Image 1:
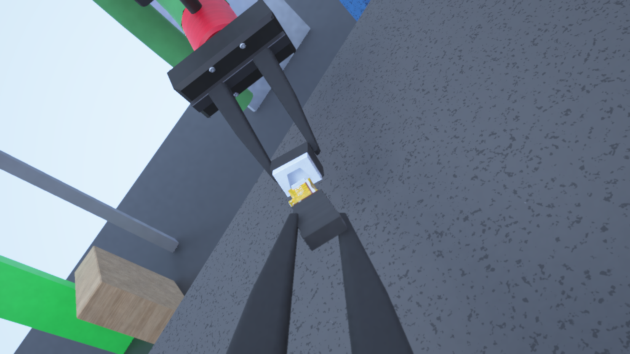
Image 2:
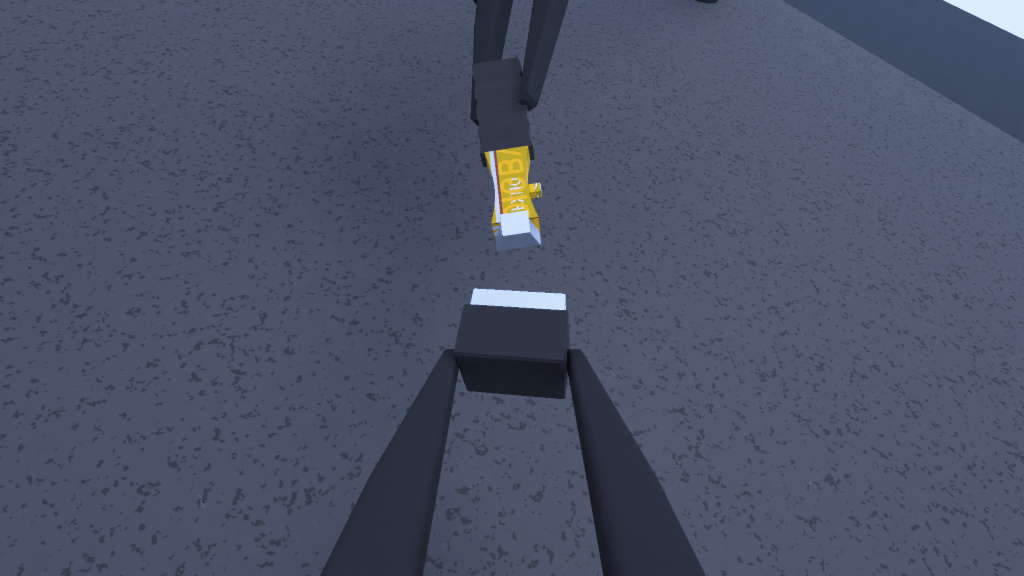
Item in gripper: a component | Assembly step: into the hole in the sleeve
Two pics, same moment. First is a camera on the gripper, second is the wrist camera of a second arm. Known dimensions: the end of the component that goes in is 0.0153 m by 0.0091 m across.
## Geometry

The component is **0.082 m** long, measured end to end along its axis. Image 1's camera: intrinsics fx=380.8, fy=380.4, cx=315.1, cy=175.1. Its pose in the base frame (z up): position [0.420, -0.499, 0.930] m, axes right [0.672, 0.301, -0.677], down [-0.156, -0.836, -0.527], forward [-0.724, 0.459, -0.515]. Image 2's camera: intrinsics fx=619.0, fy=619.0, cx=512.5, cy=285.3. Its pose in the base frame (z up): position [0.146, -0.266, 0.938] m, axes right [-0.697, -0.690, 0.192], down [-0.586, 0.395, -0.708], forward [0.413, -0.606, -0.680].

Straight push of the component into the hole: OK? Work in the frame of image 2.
No. Swing the component's rear end 14.0° to the right and 5.6° away from the viewer, pivoting on its leading end. Move the component 4.9 mm to the right and 2.1 mm away from the viewer. Then guide it straight in.
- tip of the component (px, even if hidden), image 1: (301, 187)
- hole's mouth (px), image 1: (297, 177)
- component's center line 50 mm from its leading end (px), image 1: (313, 211)
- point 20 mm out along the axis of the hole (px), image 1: (297, 190)
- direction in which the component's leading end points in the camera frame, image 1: [-0.16, -0.21, 0.96]
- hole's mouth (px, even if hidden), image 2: (521, 309)
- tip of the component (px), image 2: (517, 241)
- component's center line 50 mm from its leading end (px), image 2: (504, 128)
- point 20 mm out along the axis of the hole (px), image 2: (529, 259)
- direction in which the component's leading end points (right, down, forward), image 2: [0.10, 0.87, -0.48]
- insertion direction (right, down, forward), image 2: [-0.14, 0.81, -0.57]
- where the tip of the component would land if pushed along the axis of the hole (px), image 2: (506, 303)
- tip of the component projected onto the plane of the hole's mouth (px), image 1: (300, 170)
